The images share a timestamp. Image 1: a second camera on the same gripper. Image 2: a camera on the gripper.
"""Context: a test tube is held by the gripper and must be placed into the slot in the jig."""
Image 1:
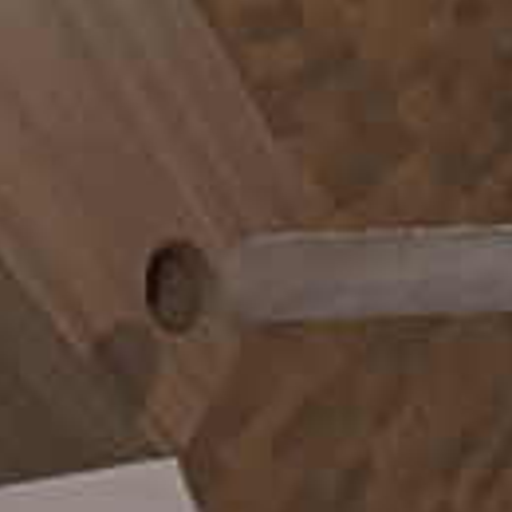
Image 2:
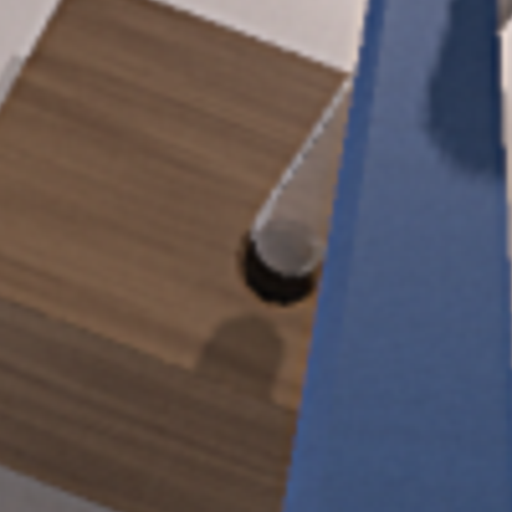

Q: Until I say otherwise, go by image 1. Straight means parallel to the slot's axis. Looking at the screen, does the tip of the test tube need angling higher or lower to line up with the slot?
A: Lower
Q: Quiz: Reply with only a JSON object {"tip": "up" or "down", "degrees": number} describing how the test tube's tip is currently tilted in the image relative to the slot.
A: {"tip": "up", "degrees": 7.9}
